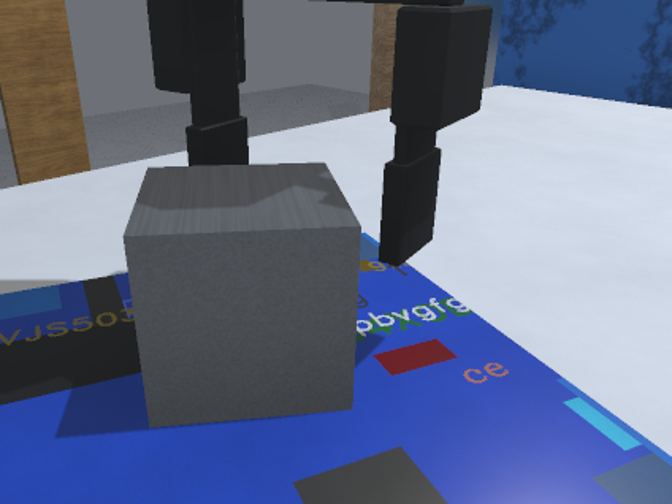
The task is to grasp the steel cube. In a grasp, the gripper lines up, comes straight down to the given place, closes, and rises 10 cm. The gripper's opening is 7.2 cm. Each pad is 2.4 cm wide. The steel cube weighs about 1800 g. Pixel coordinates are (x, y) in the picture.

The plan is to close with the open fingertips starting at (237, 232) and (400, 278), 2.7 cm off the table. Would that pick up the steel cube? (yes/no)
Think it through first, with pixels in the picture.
Way in: clear.
The fingers overlap it by 3.4 cm from their tips.
They meet a corner or a slope.
That's too steep for friction to hold.
Answer: no
